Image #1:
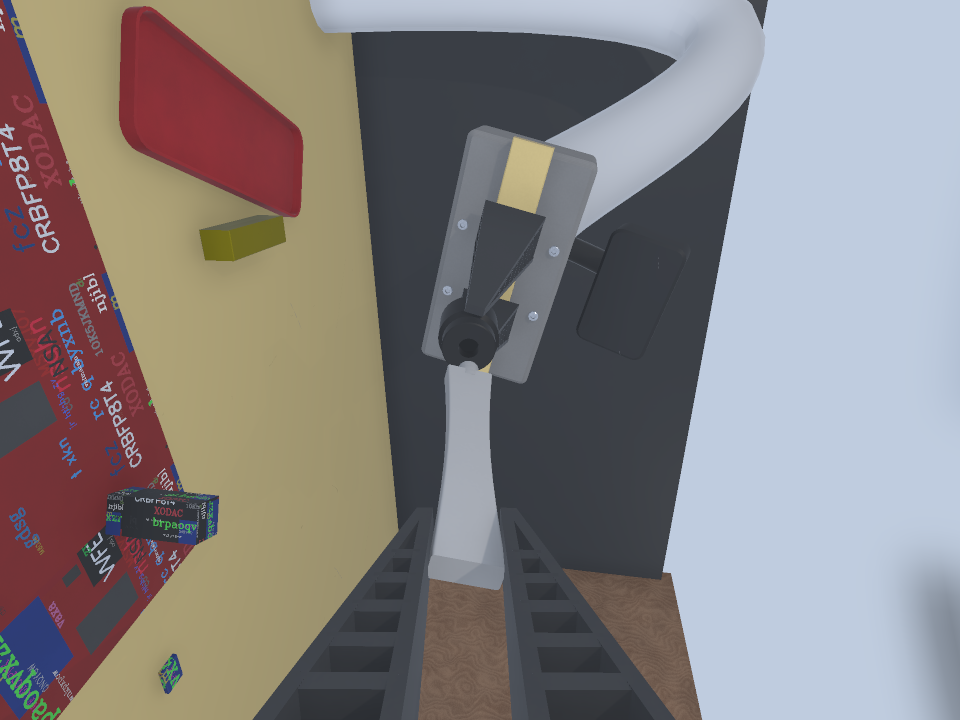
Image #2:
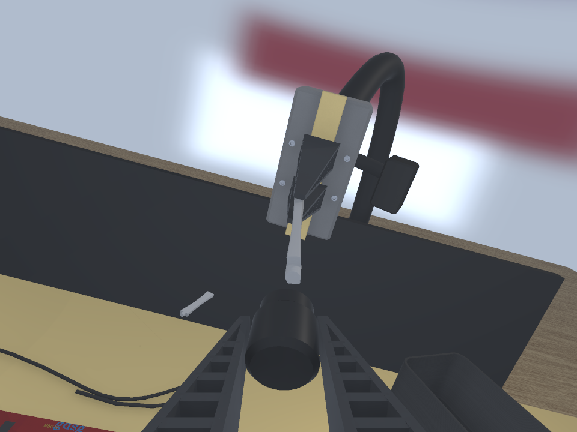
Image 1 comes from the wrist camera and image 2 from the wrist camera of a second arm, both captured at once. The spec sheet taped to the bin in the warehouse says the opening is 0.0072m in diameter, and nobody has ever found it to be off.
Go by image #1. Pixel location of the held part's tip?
(468, 369)
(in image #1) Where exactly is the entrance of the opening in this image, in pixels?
(468, 348)
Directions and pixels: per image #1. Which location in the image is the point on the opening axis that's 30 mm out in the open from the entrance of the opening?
(468, 391)
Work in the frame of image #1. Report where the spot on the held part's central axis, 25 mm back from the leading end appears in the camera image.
(467, 412)
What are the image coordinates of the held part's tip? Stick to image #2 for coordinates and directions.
(292, 277)
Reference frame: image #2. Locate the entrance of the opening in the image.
(286, 309)
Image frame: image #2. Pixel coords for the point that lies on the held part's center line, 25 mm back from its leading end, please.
(295, 245)
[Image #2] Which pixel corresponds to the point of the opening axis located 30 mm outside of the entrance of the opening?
(291, 260)
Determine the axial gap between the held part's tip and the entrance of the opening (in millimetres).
18.5
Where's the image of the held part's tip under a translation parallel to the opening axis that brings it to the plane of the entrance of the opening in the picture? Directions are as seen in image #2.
(290, 310)
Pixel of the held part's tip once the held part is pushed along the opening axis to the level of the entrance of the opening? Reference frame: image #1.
(468, 344)
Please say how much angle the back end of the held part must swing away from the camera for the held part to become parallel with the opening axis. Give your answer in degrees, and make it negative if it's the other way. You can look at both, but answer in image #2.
0
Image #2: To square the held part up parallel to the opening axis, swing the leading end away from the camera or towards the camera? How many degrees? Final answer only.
0 degrees
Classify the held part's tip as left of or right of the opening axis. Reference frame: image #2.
Right
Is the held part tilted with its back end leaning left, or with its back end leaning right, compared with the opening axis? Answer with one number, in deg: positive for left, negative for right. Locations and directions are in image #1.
0
